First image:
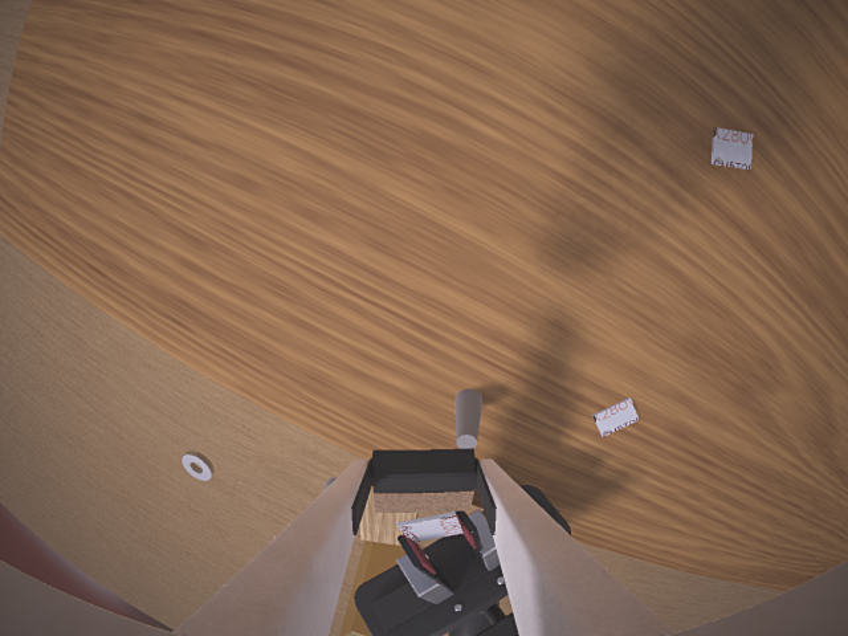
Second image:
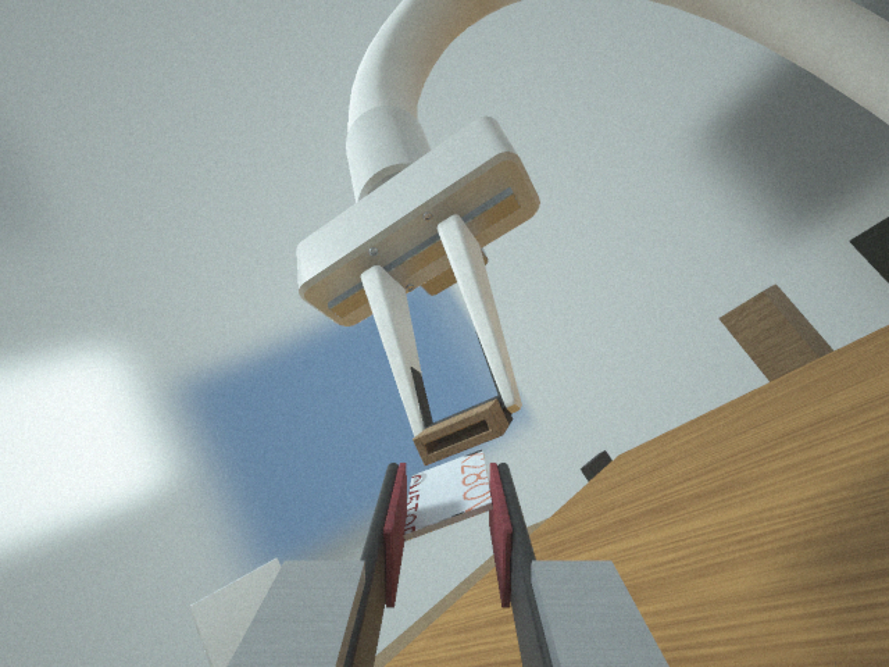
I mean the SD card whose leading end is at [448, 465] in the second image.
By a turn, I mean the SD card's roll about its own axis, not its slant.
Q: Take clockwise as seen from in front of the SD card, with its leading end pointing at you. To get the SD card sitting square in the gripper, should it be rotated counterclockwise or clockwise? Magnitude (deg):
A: 22 deg counterclockwise
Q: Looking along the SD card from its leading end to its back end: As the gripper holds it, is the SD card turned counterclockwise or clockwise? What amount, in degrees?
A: 22 deg clockwise
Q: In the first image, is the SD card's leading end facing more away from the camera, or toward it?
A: Toward
